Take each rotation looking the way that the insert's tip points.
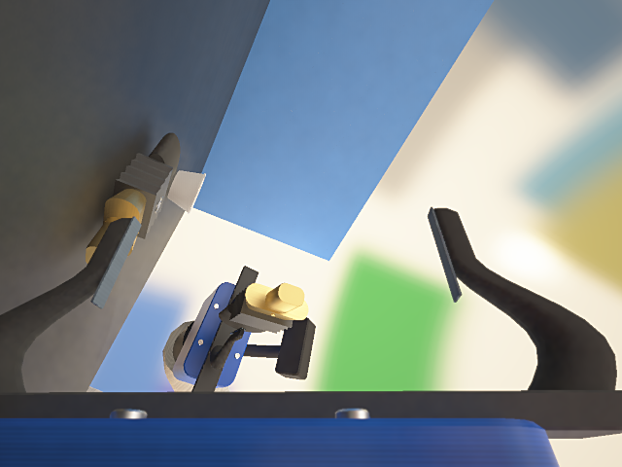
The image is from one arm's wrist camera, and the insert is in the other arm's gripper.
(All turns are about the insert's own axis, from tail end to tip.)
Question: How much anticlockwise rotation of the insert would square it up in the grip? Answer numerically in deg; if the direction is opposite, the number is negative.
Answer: 6
